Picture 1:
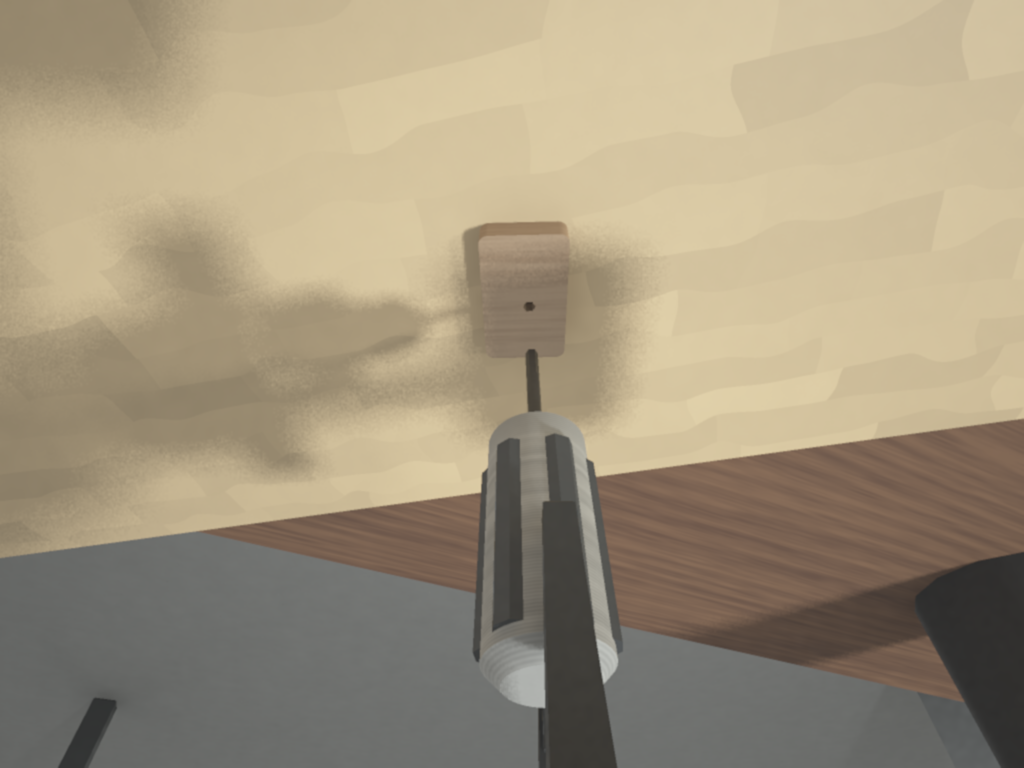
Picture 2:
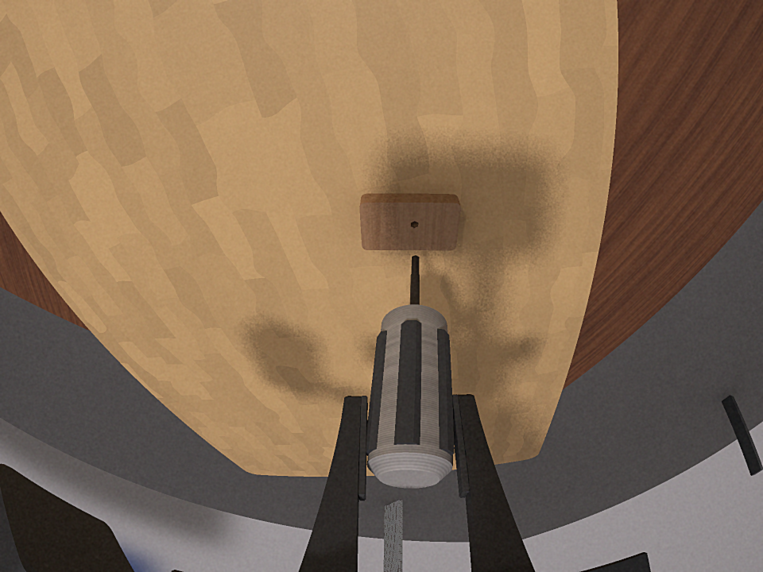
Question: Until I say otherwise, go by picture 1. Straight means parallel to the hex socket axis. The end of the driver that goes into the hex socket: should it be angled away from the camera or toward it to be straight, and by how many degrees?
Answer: Toward the camera, 3°
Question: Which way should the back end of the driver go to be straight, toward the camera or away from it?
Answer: Away from the camera, by 3°.
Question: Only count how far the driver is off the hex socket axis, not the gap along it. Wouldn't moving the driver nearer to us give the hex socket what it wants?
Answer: No
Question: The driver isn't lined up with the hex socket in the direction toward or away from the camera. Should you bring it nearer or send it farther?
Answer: Farther
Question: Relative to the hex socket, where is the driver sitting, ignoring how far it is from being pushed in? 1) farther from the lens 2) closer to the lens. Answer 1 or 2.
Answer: 2
